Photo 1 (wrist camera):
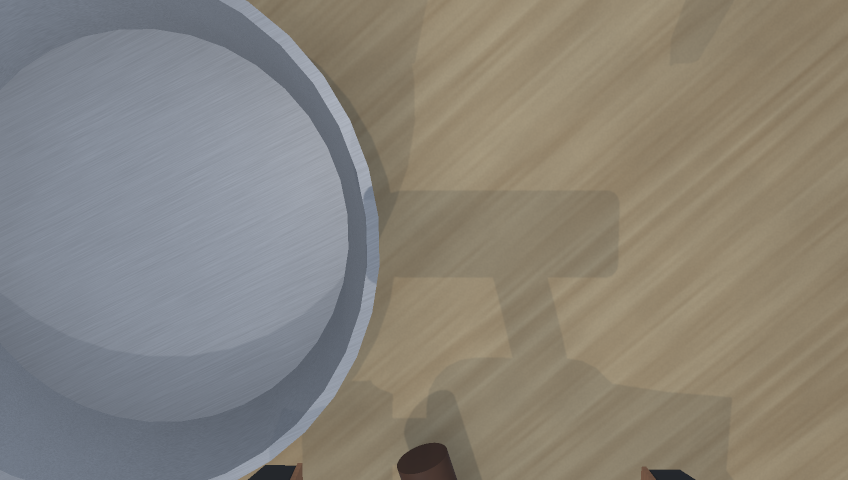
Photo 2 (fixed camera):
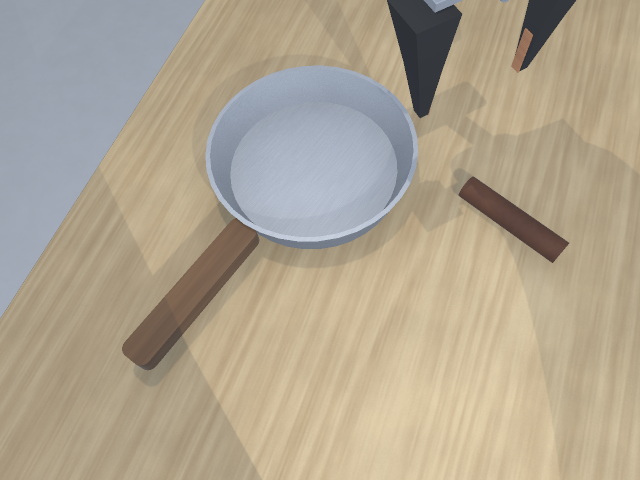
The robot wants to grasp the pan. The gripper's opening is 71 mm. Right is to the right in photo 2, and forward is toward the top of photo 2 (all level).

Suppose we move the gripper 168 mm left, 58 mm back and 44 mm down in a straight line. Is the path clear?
Yes.
